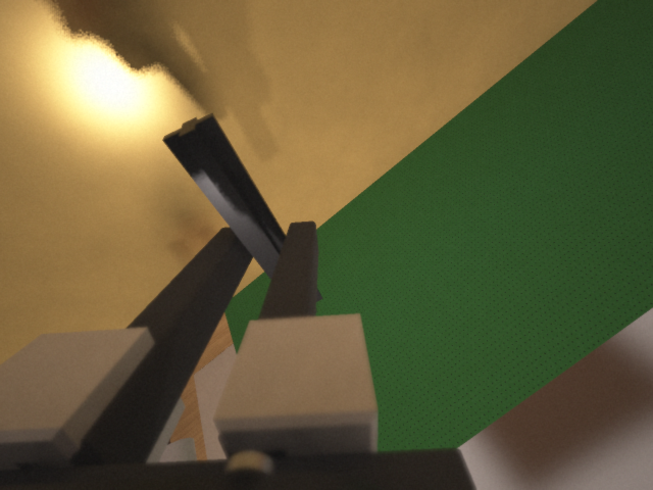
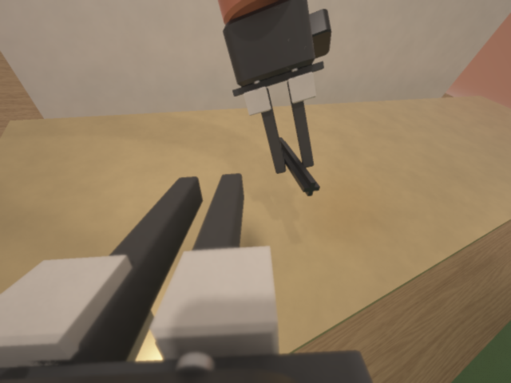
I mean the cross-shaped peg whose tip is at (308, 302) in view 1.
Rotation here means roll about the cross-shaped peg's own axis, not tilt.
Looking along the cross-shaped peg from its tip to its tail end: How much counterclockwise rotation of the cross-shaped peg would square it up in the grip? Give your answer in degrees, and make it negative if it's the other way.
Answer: +20
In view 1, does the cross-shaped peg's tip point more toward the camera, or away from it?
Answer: Away
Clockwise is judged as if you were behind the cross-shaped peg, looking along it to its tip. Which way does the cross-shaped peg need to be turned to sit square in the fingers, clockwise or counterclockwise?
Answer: Clockwise
